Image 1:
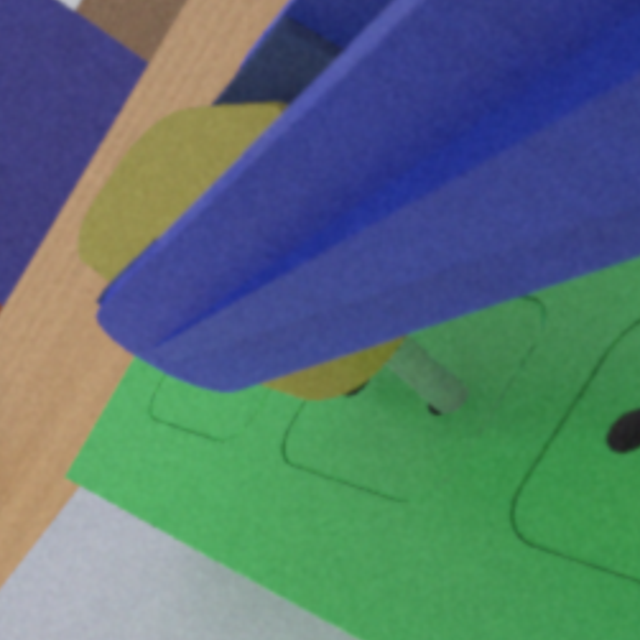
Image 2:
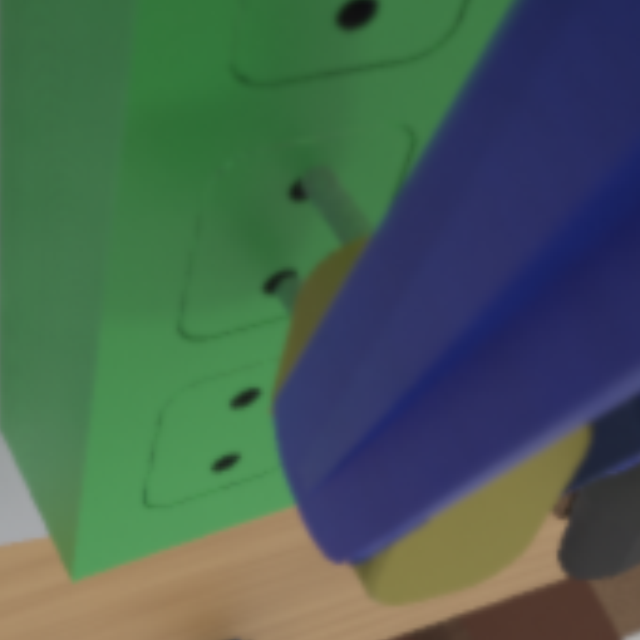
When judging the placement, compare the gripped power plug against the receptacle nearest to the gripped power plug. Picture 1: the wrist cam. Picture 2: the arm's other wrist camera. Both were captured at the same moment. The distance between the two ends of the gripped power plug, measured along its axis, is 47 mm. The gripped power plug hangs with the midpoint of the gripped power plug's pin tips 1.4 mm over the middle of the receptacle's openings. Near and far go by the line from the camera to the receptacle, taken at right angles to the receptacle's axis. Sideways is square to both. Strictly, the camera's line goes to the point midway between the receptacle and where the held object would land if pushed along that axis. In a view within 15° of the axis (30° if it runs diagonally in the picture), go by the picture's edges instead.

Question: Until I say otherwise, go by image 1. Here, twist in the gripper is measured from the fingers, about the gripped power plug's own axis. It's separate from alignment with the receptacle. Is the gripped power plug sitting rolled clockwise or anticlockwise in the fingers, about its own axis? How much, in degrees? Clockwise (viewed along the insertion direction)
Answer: 9 degrees clockwise
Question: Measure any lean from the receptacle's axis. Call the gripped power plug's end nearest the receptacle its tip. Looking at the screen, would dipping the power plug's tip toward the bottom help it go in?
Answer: No
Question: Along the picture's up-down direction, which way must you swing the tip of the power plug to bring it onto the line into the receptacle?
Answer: Upward
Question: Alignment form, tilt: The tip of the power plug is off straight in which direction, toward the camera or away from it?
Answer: The tip is off straight by 5° away from the camera.
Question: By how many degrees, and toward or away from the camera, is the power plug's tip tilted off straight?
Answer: 5 degrees, away from the camera.
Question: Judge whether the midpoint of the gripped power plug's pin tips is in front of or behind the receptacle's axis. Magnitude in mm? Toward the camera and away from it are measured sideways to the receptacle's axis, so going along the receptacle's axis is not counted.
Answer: 2.2 mm in front
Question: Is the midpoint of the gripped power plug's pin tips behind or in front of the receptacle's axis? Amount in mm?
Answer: 2.2 mm in front
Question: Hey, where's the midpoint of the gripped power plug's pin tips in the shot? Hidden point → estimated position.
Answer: [402, 385]
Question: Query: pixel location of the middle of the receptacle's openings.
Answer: [398, 388]
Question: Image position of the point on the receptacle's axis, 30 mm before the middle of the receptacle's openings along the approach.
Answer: [234, 281]
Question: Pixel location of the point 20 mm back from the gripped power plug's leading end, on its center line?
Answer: [309, 305]
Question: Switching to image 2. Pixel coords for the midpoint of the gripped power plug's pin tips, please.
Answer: [301, 232]
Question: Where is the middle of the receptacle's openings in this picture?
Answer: [293, 236]
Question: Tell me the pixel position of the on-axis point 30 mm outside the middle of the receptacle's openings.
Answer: [409, 418]
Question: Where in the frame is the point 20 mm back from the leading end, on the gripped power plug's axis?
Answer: [373, 342]
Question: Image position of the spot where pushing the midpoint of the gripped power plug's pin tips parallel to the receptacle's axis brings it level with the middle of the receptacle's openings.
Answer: [296, 225]
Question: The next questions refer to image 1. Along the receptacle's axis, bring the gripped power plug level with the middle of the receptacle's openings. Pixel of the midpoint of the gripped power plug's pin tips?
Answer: [409, 390]
